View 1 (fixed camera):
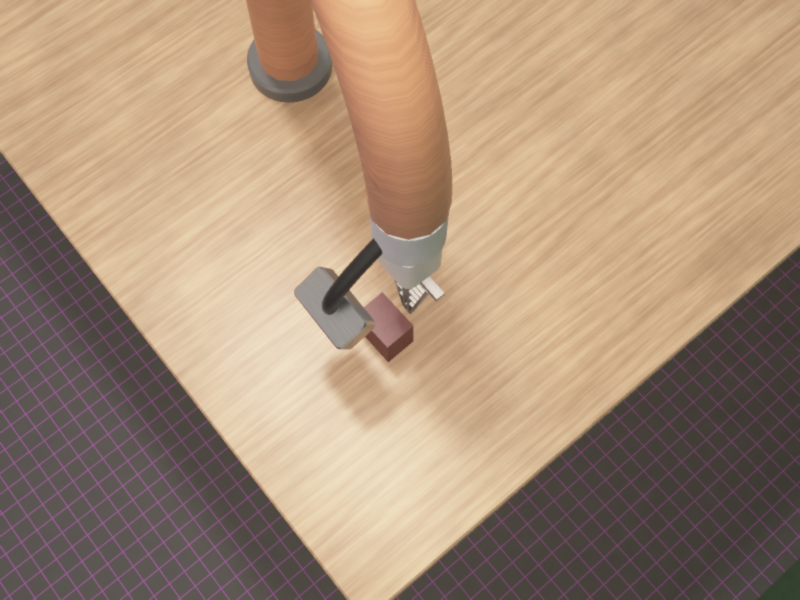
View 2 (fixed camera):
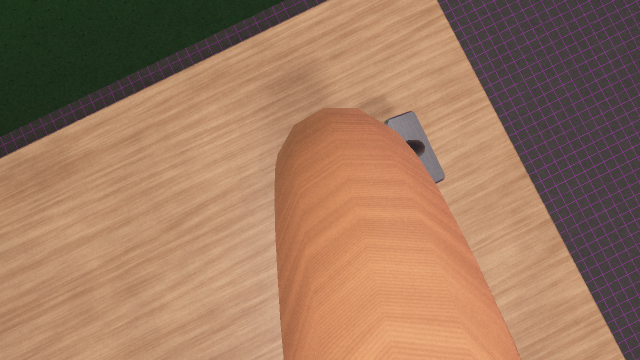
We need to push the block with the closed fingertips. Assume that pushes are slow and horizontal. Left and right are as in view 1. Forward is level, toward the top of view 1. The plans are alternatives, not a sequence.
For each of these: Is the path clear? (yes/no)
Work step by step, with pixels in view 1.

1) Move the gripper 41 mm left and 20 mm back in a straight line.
Path of the gripper's tip: (408, 308) to (365, 328)
Height above the table: 10 mm to 10 mm
After 13 mm, a finger hits the block at (402, 313).
Answer: no

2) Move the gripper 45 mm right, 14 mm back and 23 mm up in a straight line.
Path of the gripper's tip: (408, 308) to (456, 313)
Height above the table: 10 mm to 33 mm
Nothing is in the way.
Answer: yes

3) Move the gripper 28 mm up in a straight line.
Path of the gripper's tip: (408, 308) to (408, 298)
Height above the table: 10 mm to 38 mm
Nothing is in the way.
Answer: yes
